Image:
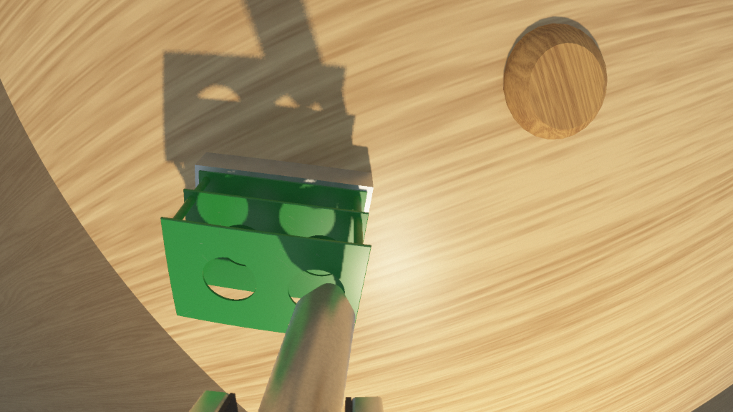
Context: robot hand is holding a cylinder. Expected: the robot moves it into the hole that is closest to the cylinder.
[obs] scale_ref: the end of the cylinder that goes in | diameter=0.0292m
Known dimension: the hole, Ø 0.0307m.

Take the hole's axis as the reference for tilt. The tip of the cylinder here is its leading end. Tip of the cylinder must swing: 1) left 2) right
1
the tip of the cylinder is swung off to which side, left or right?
right
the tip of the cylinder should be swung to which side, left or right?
left
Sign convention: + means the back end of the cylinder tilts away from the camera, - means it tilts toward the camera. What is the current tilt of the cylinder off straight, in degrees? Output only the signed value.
-5
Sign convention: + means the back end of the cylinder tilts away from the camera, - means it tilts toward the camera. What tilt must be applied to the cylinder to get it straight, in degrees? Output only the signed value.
+5
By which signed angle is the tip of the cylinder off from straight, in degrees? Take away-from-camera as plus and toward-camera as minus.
+5°
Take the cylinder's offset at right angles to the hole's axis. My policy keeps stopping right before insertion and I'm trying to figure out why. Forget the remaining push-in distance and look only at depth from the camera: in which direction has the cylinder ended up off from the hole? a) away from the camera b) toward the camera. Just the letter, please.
b
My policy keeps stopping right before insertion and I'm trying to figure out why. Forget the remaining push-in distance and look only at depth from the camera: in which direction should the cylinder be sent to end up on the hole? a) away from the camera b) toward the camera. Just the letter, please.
a
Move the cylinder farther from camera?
Yes
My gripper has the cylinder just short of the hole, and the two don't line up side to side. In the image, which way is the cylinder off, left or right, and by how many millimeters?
Right, 7.4 mm
